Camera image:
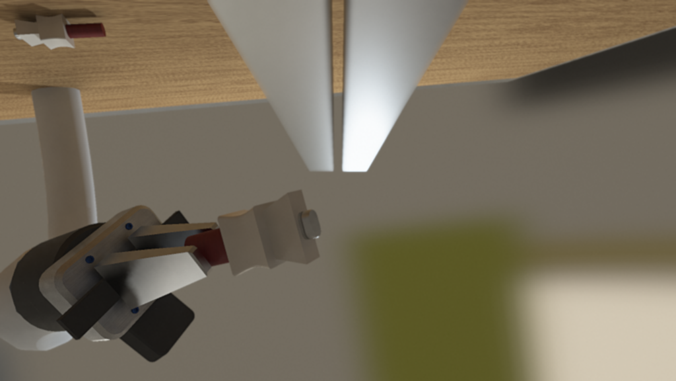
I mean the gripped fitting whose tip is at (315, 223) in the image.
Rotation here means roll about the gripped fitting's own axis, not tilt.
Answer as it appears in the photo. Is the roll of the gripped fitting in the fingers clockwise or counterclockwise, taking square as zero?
Clockwise
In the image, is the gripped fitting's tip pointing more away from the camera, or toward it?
Toward
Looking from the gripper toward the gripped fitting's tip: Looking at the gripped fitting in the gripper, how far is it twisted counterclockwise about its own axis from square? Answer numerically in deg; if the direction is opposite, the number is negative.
26
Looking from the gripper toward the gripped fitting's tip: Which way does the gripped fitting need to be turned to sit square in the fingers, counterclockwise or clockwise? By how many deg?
26° clockwise
